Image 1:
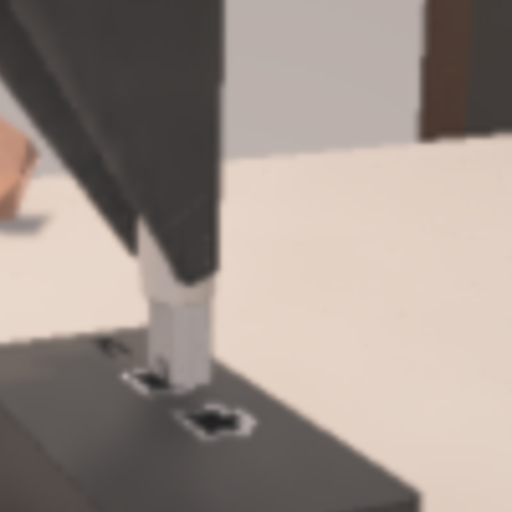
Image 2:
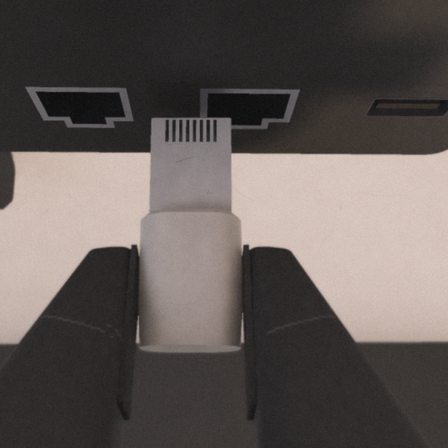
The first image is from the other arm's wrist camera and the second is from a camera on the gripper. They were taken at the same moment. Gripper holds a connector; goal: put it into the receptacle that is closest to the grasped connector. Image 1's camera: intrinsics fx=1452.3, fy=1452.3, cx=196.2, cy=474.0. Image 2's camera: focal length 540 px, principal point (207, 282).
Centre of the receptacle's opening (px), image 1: (157, 381)
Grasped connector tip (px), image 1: (178, 376)
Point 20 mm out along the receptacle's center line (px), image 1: (156, 276)
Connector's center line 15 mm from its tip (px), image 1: (177, 296)
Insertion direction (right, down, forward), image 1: [0.01, 0.93, 0.36]
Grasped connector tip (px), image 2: (191, 127)
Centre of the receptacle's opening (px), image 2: (247, 106)
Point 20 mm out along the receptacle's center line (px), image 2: (249, 231)
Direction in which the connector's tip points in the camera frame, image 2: [0.00, -0.98, 0.22]
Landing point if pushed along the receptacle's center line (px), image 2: (191, 108)
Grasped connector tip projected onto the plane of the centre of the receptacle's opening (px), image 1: (179, 394)
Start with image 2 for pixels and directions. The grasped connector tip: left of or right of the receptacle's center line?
Left
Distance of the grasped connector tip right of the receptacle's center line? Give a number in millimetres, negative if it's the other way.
-8.5
